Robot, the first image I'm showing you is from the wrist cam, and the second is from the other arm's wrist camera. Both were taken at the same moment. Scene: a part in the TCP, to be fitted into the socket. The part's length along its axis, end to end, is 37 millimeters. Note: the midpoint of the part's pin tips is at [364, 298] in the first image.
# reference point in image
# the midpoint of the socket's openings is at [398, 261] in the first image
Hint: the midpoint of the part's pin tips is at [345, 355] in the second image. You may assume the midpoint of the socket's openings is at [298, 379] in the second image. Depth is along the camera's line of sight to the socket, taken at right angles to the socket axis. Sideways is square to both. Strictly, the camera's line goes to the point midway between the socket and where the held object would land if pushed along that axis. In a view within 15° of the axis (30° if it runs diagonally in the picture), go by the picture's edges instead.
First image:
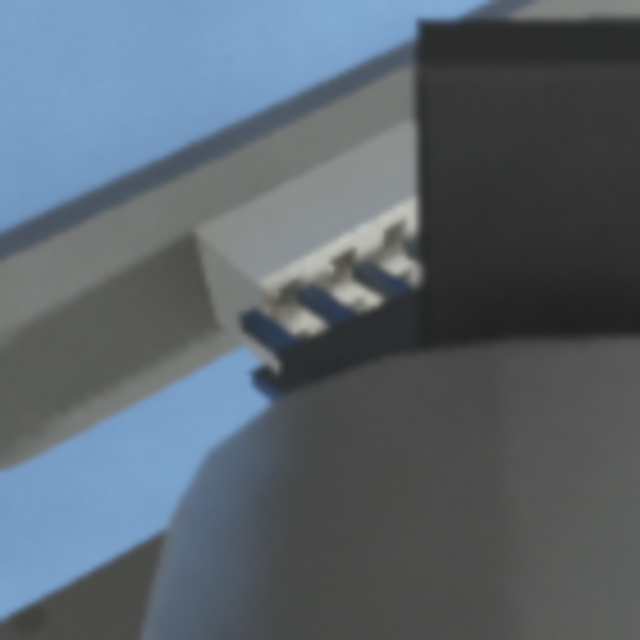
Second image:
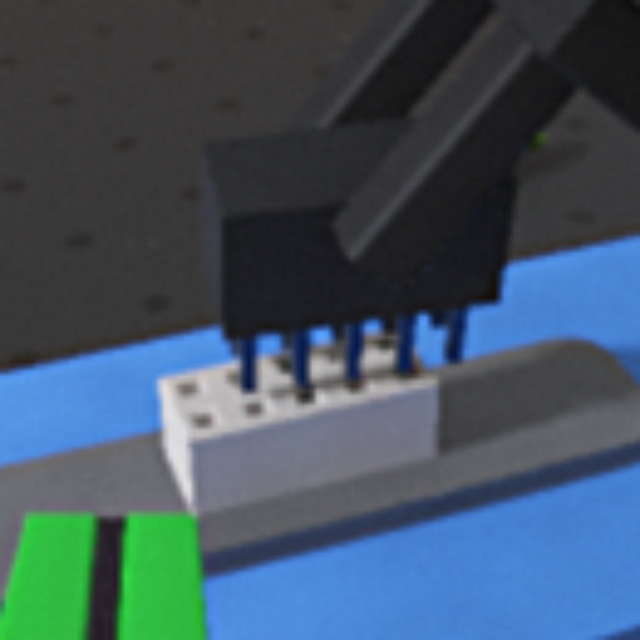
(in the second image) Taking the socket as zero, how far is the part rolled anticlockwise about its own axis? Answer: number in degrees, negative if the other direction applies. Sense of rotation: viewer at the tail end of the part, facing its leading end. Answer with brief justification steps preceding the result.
Across its leading end, its midline runs from [234, 371] to [452, 339]
Matched to the socket, that would run from [237, 379] to [447, 331]
So it's rolled about 6° clockwise
=> -6
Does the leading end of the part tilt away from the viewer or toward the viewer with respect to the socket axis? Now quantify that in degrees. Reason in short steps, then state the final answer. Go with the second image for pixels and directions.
If it were straight, the part would be seen about 53° from end-on
It's seen about 46° from end-on
Its tail end leans 53 - 46 = 7° toward the viewer, so its leading end points away from the viewer
=> 7° away
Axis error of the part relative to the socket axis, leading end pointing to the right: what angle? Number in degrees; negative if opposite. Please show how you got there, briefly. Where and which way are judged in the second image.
Leading end at [345, 355]
30 mm back along its center line: [355, 200]
If it were straight, that would be at [345, 185]
The difference has a component of 9.1 px to the right
At about 7.12 px/mm, that's 9.1 / 7.12 = 1.3 mm
Its tail end leans asin(1.3 / 30) = 2° that way, so its leading end points to the left
=> -2
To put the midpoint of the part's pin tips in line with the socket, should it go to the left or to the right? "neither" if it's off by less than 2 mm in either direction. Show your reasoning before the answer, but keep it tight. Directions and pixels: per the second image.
Leading end at [345, 355], socket at [298, 379]
Gap along the axis ≈ 2.7 mm
Pushed straight in, it lands at [345, 369]
Its miss has a component of 46.4 px to the right
Scale that way ≈ 6.52 px/mm
Offset = 46.4 / 6.52 = 7.1 mm
=> left
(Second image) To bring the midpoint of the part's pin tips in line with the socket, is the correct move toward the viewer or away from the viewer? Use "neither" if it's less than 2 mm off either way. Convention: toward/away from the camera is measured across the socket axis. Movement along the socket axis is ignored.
toward
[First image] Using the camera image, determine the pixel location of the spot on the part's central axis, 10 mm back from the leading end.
[413, 327]
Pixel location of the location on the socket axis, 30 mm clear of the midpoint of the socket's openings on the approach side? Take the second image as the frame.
[295, 211]
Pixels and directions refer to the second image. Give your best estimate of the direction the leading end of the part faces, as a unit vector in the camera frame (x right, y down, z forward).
[0.01, 0.72, 0.69]
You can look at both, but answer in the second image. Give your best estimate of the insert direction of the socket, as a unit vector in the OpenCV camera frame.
[0.05, 0.80, 0.60]
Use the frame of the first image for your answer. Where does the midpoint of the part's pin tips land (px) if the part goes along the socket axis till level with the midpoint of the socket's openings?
[351, 288]
